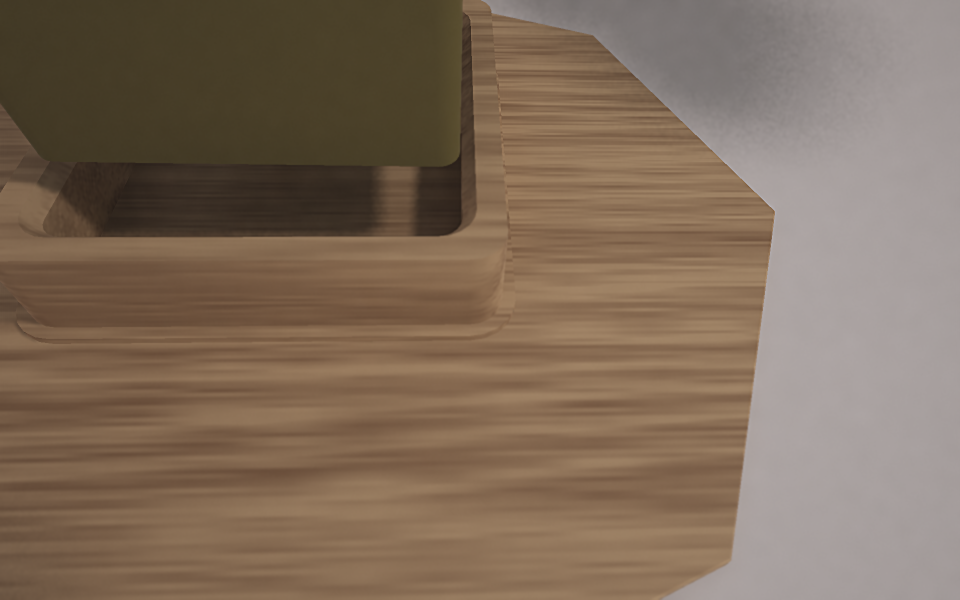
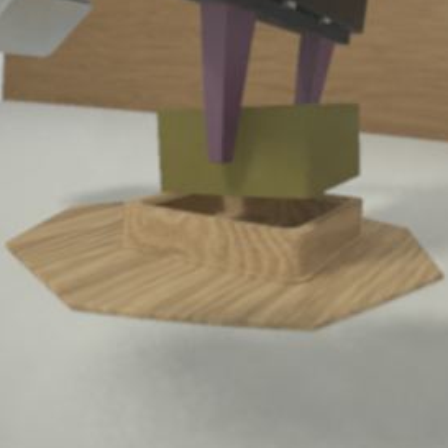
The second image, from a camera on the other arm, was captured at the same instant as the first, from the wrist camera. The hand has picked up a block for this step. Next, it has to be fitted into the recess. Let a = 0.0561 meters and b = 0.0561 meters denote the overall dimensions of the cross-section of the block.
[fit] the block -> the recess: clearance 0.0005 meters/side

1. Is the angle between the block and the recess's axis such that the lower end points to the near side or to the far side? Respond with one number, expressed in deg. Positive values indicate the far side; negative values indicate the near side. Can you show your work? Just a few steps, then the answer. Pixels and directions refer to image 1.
If it were straight, the block would be seen about 62° from end-on
It's seen about 56° from end-on
Its rear end leans 62 - 56 = 6° to the near side, so its lower end points to the far side
Answer: +6
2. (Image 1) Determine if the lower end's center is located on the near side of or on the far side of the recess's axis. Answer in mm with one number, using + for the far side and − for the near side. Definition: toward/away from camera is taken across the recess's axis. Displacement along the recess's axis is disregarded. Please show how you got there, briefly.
Image 1: lower end at (280, 36), recess at (283, 99)
Image 2: lower end at (266, 183), recess at (250, 200)
Let g be the gap along the axis, d the offset away from image 1's camera, and s the offset to the right in image 1
s ≈ 2.0 mm
In image 1 it looks 9.3 mm out along the axis: 0.84 g + 0.54 d - 0.01 s = 9.3
In image 2 it looks 5.3 mm across the axis (right is positive): 0.98 d - 0.17 s = 5.3
Solving: g = 7.4 mm, d = 5.8 mm
Answer: +5.8
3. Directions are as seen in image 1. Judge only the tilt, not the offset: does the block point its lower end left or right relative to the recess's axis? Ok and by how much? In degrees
1 deg right
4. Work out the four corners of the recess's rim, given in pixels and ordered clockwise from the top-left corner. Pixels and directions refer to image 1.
(154, 8), (459, 12), (462, 226), (25, 226)
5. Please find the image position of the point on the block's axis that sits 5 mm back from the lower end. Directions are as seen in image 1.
(273, 6)
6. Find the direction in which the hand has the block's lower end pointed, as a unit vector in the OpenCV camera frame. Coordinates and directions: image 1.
[-0.04, 0.54, 0.84]
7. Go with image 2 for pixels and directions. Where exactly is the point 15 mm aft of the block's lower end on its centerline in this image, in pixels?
(264, 141)
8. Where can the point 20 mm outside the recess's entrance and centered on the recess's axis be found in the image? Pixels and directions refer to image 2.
(253, 146)
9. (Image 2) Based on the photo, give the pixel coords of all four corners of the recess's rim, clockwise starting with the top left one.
(141, 202), (222, 181), (347, 198), (290, 227)
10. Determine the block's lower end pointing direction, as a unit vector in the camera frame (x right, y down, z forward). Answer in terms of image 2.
[0.02, 0.99, 0.11]
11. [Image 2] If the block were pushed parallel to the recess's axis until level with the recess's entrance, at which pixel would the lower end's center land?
(265, 203)
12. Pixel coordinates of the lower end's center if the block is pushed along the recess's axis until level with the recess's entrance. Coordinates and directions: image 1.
(290, 77)
